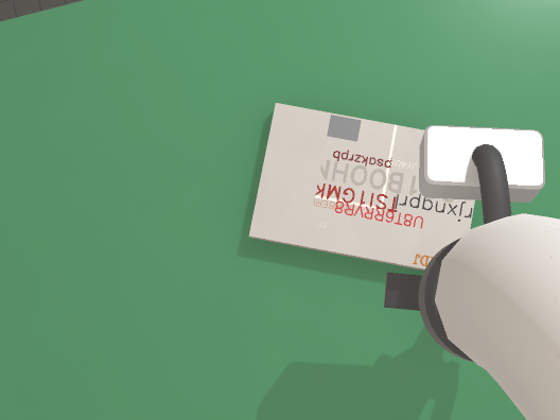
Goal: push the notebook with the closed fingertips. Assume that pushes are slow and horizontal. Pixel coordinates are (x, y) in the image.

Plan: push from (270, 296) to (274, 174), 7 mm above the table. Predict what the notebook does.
It slides, and turns clockwise by about 25° (seen from above).
